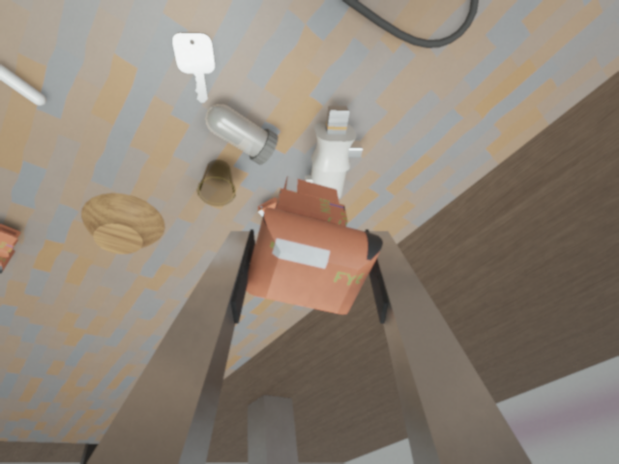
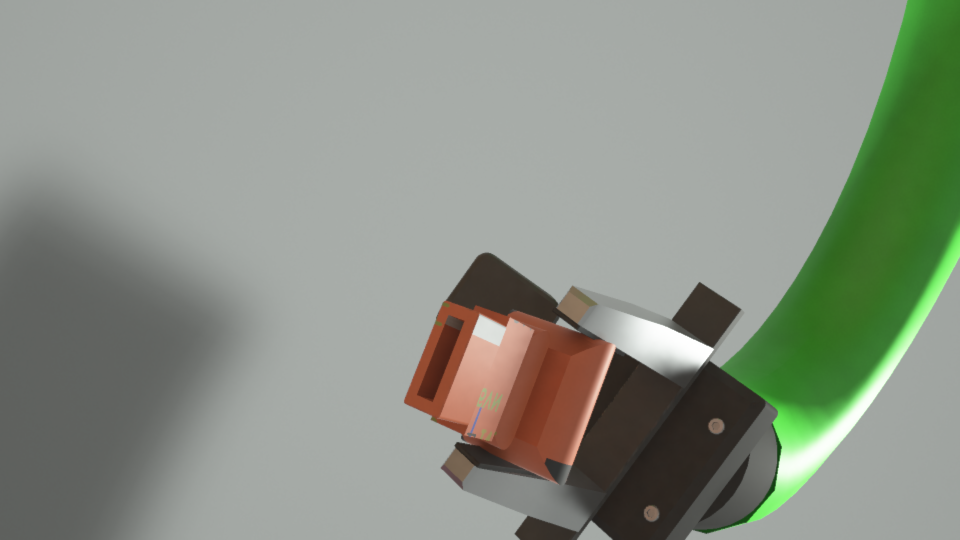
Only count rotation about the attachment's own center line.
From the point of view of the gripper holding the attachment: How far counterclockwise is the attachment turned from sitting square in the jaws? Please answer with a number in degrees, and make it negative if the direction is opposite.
-17
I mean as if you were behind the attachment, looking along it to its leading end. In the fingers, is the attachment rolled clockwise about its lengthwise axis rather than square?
yes
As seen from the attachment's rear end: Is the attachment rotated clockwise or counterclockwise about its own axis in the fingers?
clockwise
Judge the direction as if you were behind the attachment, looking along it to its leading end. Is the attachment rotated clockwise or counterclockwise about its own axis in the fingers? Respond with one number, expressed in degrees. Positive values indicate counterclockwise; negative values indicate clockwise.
-17
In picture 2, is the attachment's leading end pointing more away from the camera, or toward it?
toward
